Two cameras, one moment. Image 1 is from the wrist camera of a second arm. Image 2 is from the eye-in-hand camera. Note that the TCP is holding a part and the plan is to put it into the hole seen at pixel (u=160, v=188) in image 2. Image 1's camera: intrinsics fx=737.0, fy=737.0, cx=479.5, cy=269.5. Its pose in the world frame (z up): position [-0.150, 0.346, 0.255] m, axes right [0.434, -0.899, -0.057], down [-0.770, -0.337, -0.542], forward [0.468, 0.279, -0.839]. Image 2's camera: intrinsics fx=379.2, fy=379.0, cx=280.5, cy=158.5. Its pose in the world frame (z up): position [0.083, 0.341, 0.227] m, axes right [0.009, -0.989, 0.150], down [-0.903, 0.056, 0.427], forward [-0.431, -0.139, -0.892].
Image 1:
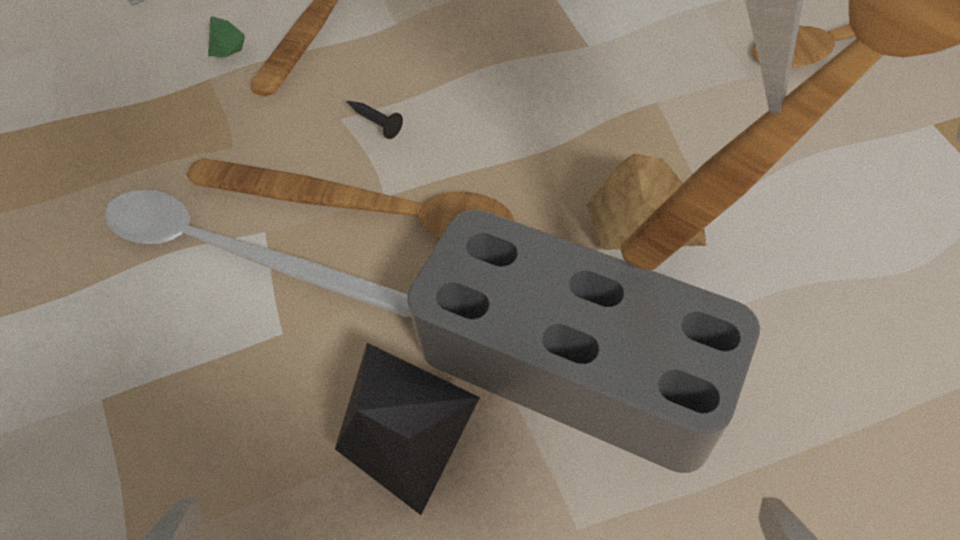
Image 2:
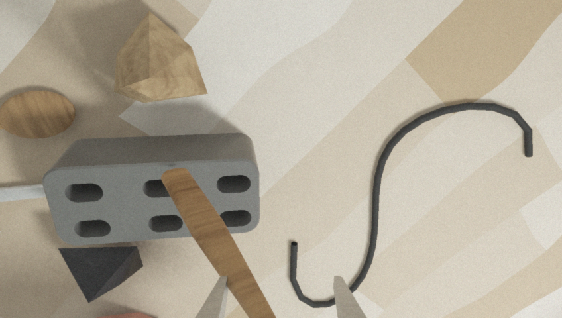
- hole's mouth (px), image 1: (596, 288)
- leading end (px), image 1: (633, 260)
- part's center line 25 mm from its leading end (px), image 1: (669, 228)
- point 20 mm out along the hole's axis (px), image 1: (601, 255)
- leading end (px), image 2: (173, 172)
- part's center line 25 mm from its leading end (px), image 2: (186, 194)
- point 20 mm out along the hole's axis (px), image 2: (155, 208)
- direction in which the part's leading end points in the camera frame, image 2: [-0.48, -0.39, 0.79]
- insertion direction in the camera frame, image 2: [-0.15, -0.43, 0.89]
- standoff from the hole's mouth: 5 mm
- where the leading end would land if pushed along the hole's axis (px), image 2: (174, 167)
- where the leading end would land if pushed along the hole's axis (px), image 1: (632, 269)

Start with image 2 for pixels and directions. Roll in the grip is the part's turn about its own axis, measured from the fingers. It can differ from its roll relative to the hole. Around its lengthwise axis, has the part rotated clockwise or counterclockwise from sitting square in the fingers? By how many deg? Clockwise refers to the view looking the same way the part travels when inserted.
0°

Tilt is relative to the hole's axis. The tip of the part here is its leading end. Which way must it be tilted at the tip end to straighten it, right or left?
right

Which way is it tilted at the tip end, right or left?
left

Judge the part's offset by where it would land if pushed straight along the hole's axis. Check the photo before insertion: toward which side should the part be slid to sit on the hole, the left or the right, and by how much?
The left, 4 mm

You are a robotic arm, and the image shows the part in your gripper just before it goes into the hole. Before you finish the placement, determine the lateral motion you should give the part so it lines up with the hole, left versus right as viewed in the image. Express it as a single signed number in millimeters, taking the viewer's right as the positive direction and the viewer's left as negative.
-4 mm

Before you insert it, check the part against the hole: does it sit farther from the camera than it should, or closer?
Closer

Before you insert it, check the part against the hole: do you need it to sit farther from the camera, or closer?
Farther

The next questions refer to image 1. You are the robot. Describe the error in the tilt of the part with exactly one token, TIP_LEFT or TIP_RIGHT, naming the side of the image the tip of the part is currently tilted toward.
TIP_LEFT
